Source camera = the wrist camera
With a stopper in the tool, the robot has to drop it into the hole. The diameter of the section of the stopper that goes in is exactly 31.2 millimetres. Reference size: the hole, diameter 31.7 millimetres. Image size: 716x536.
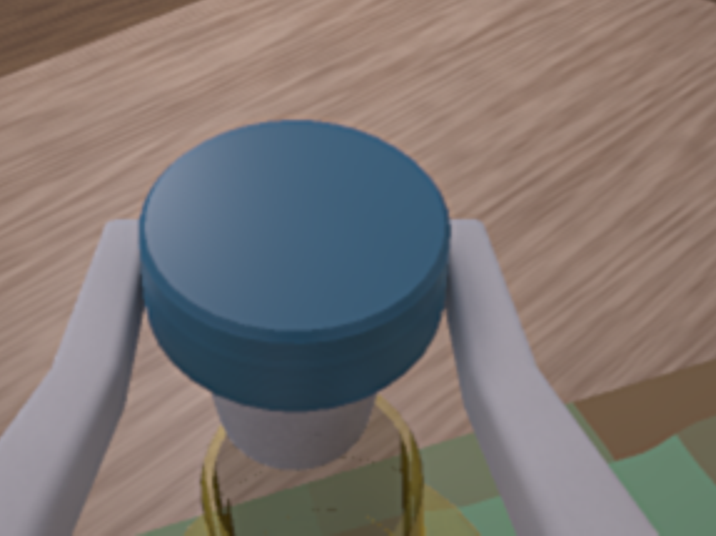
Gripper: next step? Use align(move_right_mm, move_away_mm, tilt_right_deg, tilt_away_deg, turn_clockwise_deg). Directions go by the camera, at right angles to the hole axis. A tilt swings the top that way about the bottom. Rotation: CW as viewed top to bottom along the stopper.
align(1.4, -5.1, -4, 0, 0)
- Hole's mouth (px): [311, 470]
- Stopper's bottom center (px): [294, 396]
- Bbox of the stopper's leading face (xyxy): [217, 333, 371, 470]
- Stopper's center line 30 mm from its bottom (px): [294, 254]
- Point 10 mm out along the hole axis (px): [306, 428]
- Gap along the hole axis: 11.1 mm
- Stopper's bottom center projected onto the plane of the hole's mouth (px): [299, 442]
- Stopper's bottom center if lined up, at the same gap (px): [306, 423]
